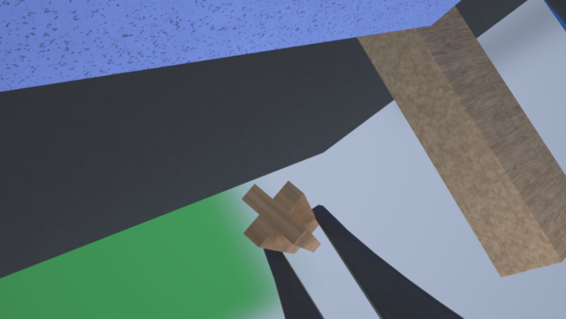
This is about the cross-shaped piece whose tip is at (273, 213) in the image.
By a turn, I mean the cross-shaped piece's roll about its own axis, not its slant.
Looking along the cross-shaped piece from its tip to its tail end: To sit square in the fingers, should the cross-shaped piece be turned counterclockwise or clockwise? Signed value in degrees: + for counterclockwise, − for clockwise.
-16

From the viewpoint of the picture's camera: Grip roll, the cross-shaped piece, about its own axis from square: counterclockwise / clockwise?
counterclockwise

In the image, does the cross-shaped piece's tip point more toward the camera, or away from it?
toward

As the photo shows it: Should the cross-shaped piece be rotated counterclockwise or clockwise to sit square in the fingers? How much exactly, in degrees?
16° clockwise

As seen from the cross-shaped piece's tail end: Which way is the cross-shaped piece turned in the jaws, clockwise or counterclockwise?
clockwise
